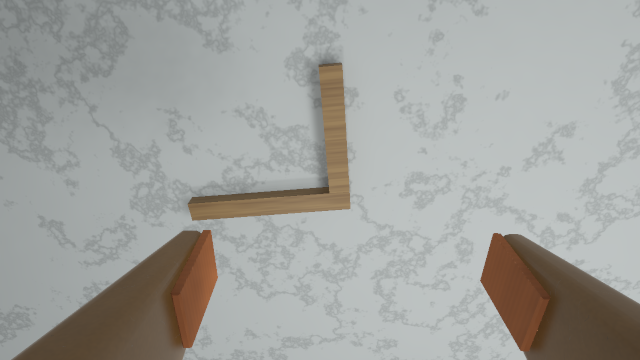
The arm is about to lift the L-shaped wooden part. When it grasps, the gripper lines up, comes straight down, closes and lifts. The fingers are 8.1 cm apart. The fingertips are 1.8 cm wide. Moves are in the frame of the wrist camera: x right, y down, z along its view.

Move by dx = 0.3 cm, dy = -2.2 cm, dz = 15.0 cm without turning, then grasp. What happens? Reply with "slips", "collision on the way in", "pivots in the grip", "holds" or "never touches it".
holds

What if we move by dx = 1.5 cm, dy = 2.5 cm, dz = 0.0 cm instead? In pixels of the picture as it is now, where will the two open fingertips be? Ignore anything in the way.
(265, 337) and (536, 340)

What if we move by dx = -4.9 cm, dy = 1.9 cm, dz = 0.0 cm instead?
(51, 318) and (322, 321)
